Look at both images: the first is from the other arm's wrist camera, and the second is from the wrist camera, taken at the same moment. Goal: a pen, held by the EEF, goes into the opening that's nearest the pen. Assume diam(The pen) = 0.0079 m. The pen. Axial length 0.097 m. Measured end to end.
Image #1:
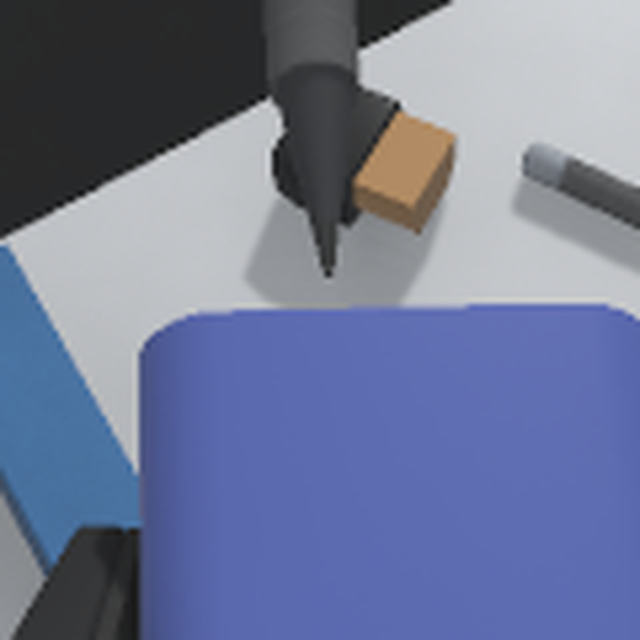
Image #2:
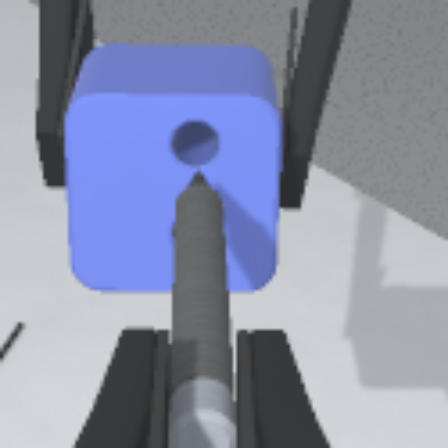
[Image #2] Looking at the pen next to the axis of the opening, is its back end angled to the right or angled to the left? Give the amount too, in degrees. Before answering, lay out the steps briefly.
Leading end at (198,171)
50 mm back along its center line: (200,280)
If it were straight, that would be at (195,288)
The difference has a component of 4.3 px to the right
At about 6.93 px/mm, that's 4.3 / 6.93 = 0.6 mm
Its back end leans asin(0.6 / 50) = 1° that way, so its leading end points to the left
Answer: right, 1 degree
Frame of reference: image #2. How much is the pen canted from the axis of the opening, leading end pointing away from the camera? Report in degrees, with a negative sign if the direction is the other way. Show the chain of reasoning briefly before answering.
If it were straight, the pen would be seen about 20° from end-on
It's seen about 18° from end-on
Its back end leans 20 - 18 = 2° nearer to the camera, so its leading end points further from the camera
Answer: 2
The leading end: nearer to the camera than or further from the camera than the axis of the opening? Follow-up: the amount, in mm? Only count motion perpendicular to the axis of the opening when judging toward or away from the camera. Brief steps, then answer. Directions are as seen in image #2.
Image #2: leading end at (198,171), opening at (195,145)
Image #1: leading end at (328,274), opening at (343,367)
Let g be the gap along the axis, d the offset away from image #2's camera, and s the offset to the right in image #2
s ≈ 0.7 mm
In image #2 it looks 4.6 mm out along the axis: 0.32 g + 0.95 d = 4.6
In image #1 it looks 7.6 mm out along the axis: 0.85 g - 0.53 d + 0.02 s = 7.6
Solving: g = 9.9 mm, d = 1.5 mm
Answer: further, 1.5 mm
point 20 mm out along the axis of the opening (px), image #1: (330,162)
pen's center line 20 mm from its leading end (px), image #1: (314,77)
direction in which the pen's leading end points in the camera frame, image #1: [0.08, 0.91, -0.41]
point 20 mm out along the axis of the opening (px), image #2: (194,182)
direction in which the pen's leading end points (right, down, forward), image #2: [-0.03, -0.44, 0.90]
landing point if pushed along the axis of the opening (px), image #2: (198,153)
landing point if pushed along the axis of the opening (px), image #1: (334,377)
